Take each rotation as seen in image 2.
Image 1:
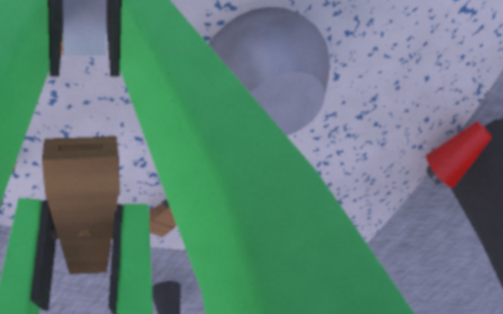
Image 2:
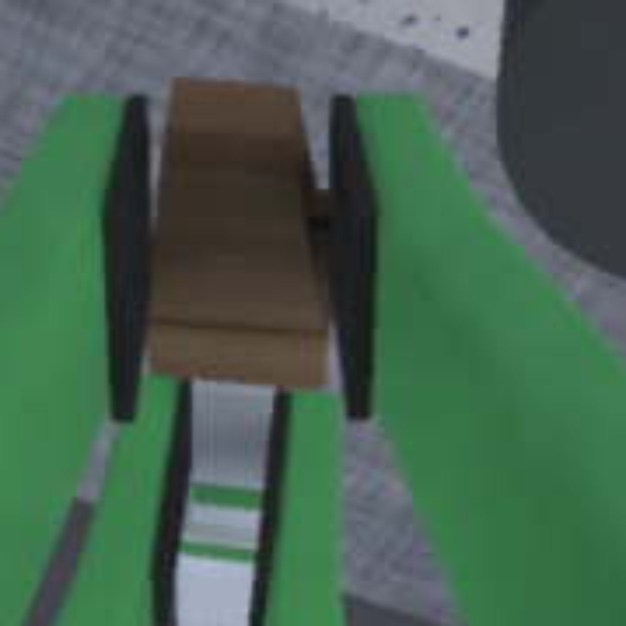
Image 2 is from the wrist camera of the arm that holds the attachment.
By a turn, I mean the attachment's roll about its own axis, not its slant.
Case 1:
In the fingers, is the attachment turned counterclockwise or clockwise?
Clockwise
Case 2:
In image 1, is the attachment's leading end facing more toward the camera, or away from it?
Toward
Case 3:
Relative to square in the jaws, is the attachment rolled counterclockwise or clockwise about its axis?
Clockwise
